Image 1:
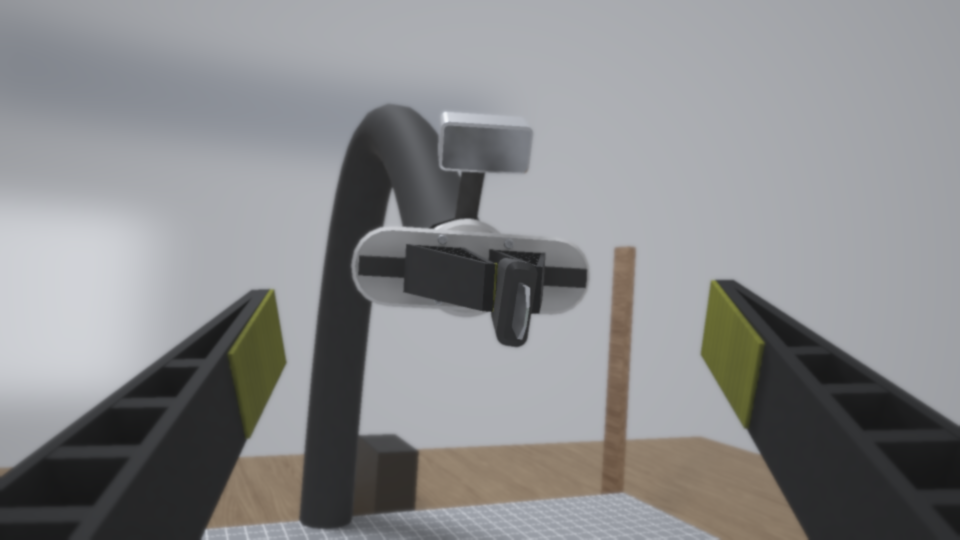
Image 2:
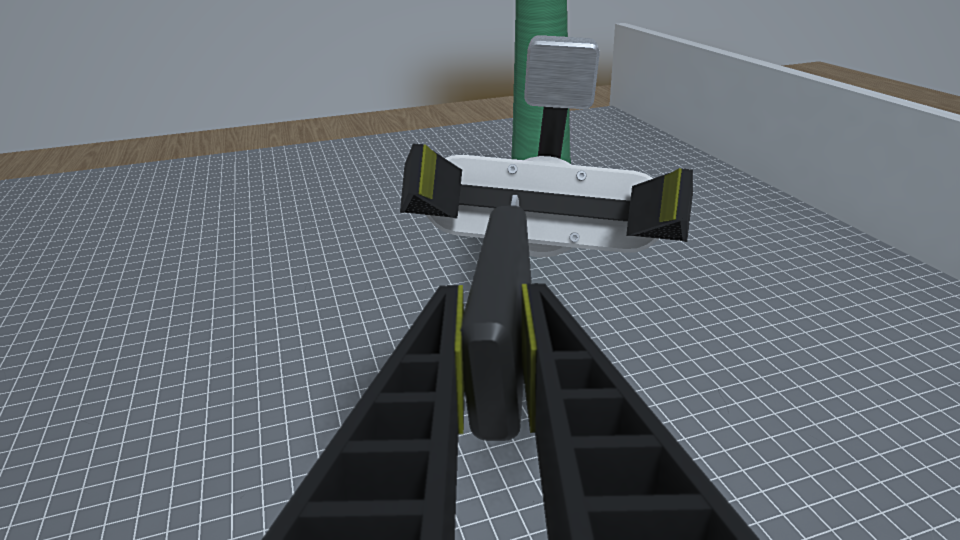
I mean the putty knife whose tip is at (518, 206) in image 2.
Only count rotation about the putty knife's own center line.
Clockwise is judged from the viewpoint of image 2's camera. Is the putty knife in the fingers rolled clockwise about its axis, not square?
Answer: no
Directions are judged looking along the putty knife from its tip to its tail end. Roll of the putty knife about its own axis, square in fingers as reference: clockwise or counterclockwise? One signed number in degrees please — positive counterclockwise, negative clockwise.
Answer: -5
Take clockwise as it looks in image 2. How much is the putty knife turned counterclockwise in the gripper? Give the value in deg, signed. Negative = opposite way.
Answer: 5
